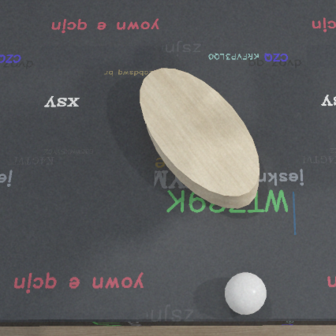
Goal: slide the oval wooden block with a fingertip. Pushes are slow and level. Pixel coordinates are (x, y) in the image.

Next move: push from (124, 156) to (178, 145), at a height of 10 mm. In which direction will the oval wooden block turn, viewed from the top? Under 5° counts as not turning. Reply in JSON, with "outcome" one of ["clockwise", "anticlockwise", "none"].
{"outcome": "none"}
